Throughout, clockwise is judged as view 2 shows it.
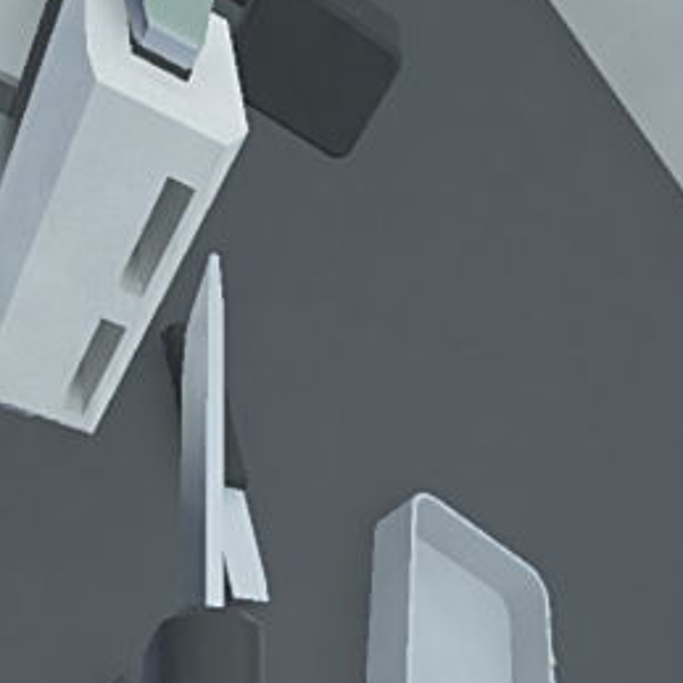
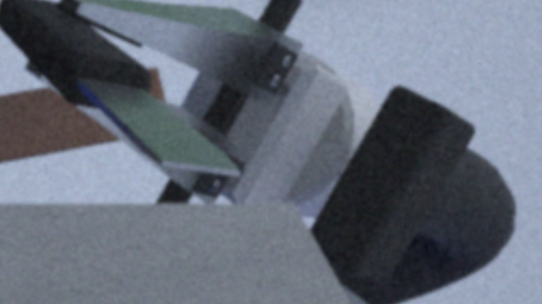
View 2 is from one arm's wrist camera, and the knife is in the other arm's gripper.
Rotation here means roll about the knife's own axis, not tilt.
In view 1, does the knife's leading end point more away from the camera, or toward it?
Away

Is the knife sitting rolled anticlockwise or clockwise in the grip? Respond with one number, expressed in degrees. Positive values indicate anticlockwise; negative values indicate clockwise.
14

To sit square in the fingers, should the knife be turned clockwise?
Yes
